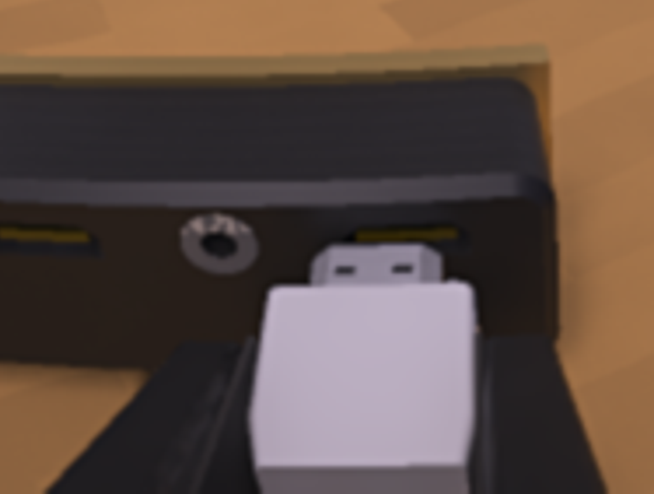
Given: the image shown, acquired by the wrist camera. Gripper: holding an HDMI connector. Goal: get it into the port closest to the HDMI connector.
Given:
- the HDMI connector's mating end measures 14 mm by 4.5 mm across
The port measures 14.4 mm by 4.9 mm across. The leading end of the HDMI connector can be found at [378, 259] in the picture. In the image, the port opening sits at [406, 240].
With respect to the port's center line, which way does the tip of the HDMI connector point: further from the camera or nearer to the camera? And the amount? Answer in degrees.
nearer, 1 deg
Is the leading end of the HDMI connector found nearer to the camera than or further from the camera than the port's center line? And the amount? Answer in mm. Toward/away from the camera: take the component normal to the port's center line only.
further, 0.7 mm
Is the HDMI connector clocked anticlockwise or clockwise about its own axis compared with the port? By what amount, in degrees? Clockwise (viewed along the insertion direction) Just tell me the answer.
anticlockwise, 1 deg
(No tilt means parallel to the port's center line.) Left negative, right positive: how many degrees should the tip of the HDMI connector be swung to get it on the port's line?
-2°
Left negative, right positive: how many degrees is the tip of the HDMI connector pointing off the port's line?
2°
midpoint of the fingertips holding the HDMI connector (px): [371, 396]
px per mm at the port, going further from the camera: 6.7
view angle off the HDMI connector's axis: 42 deg
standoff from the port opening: 2.7 mm
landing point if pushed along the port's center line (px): [378, 244]
